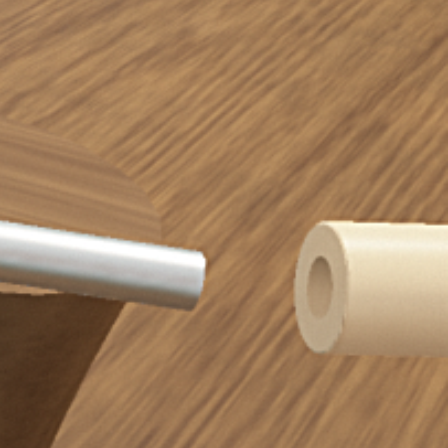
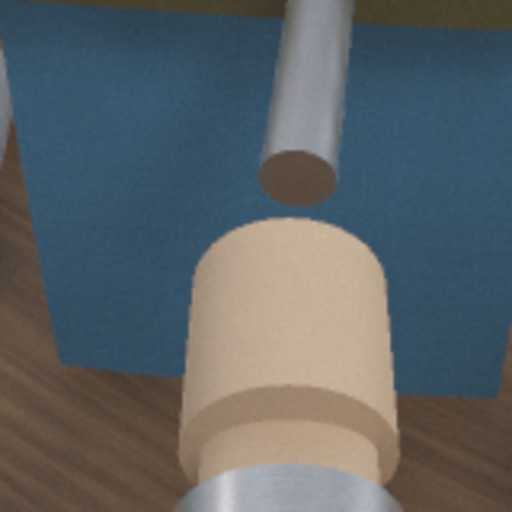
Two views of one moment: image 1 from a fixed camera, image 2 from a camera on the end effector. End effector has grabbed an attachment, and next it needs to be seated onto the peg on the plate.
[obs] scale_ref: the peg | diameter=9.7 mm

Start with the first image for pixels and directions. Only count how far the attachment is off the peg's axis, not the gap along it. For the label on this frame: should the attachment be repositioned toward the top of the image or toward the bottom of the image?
Bottom

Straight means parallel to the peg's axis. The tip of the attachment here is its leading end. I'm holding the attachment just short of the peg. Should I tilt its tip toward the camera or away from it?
Away from the camera.

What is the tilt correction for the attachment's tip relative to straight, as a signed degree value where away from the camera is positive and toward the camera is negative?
+2°

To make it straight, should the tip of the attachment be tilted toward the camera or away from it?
The tip should be tilted 2° away from the camera.

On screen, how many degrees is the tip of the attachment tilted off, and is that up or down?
7°, down

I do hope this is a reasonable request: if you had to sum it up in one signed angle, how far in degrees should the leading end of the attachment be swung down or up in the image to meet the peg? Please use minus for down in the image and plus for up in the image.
+7°

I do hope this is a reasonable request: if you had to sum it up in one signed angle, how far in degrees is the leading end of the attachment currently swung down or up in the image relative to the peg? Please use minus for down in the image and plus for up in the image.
-7°
